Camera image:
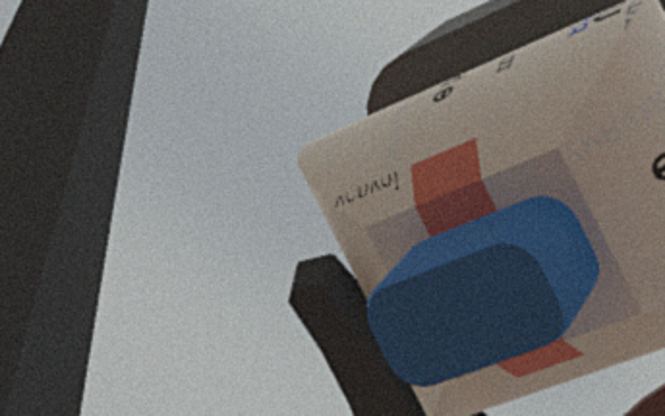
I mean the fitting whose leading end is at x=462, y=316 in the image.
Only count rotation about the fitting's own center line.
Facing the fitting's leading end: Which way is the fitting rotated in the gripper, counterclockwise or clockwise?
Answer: counterclockwise
